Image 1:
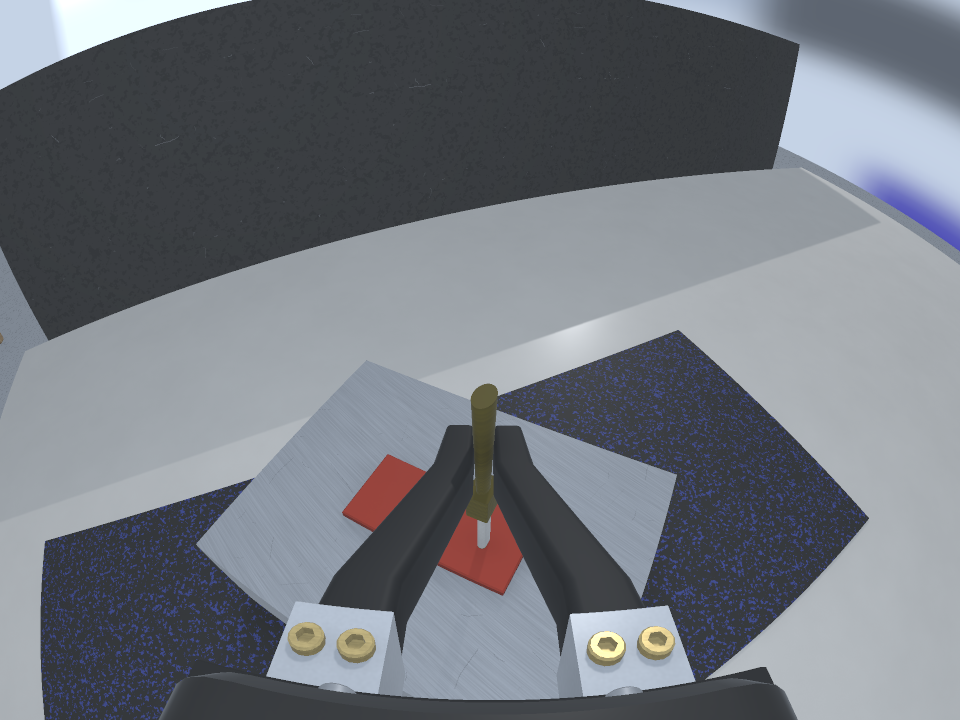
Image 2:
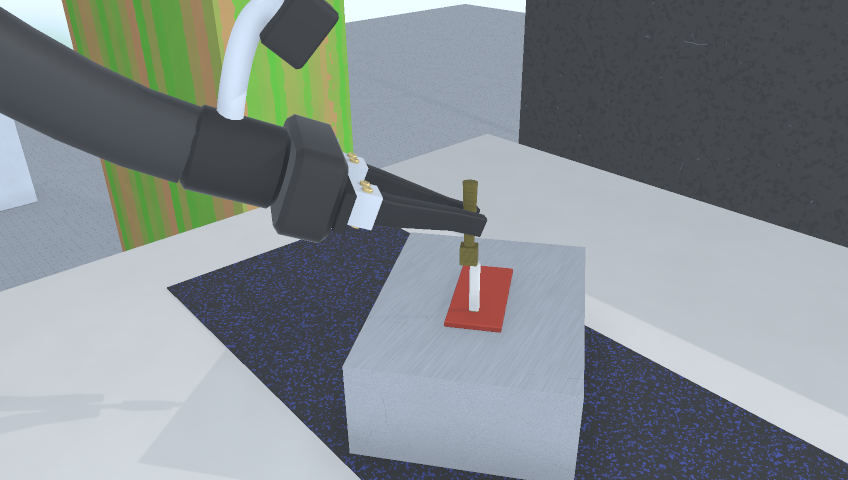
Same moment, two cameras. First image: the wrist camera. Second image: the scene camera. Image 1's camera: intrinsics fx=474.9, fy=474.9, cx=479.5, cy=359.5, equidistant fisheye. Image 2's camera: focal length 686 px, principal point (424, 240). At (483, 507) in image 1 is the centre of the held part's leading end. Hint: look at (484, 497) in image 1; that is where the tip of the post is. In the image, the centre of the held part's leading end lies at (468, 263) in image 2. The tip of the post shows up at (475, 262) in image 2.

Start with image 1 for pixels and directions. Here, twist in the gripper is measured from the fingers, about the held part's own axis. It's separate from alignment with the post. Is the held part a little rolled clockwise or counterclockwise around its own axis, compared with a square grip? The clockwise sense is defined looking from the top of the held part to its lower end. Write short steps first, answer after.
Across its lower end, its midline runs from (472, 502) to (493, 511)
Square in the fingers, that would run from (471, 506) to (494, 507)
So it's rolled about 24° clockwise
So: Clockwise

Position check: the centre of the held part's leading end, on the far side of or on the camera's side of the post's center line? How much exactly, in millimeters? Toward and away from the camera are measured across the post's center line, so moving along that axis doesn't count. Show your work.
Image 1: lower end at (483, 507), post at (484, 497)
Image 2: lower end at (468, 263), post at (475, 262)
Let g be the gap along the axis, d the offset away from image 1's camera, and s the offset to the right in image 1
s ≈ -0.5 mm
In image 1 it looks -3.3 mm out along the axis: 0.52 g + 0.86 d = -3.3
In image 2 it looks -0.2 mm out along the axis: 0.87 g + 0.15 d - 0.46 s = -0.2
Solving: g = 0.2 mm, d = -4.0 mm
So: 4.0 mm to the camera's side

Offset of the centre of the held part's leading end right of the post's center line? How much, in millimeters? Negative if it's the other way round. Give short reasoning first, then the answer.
Lower end at (483, 507), post at (484, 497)
Gap along the axis ≈ 0.2 mm
Pushed straight on, it lands at (483, 507)
Its miss has a component of 1.4 px left
Scale that way ≈ 2.95 px/mm
Offset = 1.4 / 2.95 = 0.5 mm
So: -0.5

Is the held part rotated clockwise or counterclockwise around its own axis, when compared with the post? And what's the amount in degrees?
2° counterclockwise
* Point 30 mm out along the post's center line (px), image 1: (486, 444)
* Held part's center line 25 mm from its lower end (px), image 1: (483, 464)
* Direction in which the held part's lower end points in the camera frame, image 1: [0.00, 0.74, 0.67]
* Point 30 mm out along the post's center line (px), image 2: (476, 219)
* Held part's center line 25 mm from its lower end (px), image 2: (469, 227)
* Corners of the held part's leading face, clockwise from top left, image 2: (461, 259), (478, 260), (476, 266), (459, 265)
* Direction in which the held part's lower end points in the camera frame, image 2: [0.02, 0.89, 0.46]
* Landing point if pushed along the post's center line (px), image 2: (468, 263)
